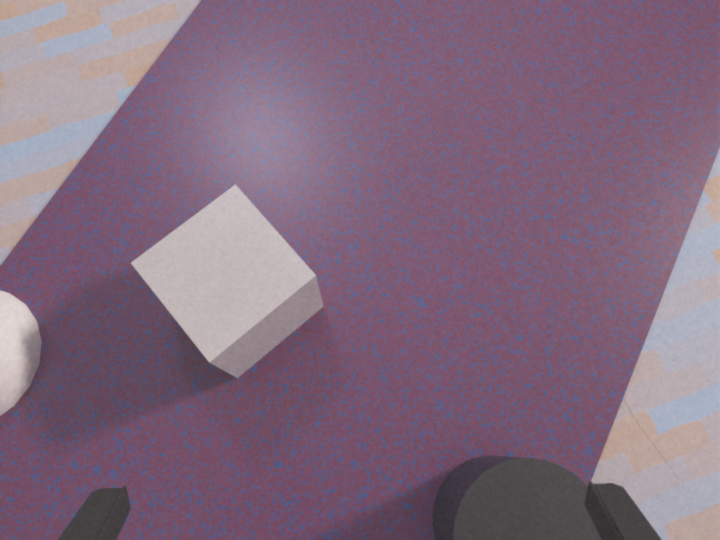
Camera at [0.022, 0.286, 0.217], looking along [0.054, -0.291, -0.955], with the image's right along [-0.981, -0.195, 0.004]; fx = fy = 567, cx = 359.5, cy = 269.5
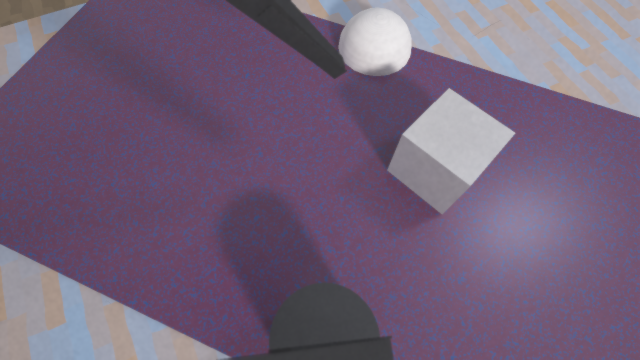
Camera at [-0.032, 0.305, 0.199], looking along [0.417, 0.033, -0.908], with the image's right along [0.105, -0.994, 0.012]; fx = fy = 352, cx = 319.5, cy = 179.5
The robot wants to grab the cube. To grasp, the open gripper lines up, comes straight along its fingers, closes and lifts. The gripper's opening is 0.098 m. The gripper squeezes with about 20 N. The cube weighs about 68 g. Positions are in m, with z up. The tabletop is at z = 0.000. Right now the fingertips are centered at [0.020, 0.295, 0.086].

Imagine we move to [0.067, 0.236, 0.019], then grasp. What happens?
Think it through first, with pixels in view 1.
Open fingertips: [127, 280] and [398, 278]
Their height above the table: 0.019 m
Way in: clear.
The fingers overlap it by 0.033 m from their tips.
Width at the pads: 0.059 m
Once gripped, the pads press on it head-on.
Weight: about 68 g
Center of mass: [236, 286]
The pads can hold that.
Answer: It's held firmly, and lifts cleanly.
